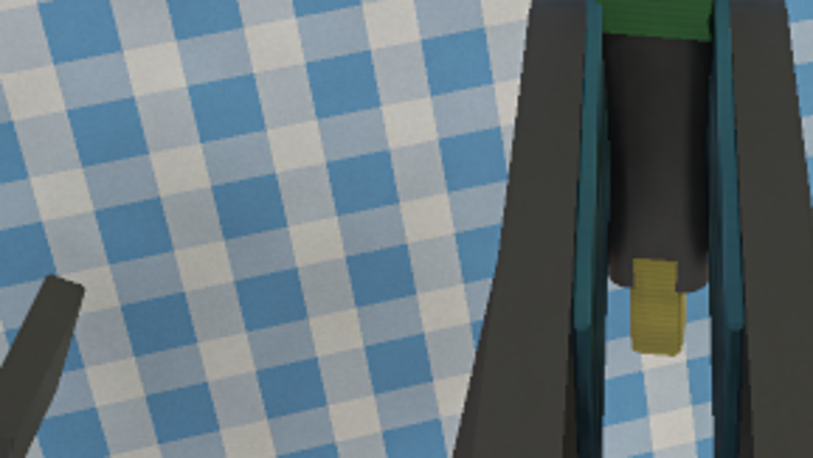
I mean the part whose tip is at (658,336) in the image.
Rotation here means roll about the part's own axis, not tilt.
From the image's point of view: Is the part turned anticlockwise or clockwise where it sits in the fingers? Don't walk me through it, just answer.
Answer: Clockwise
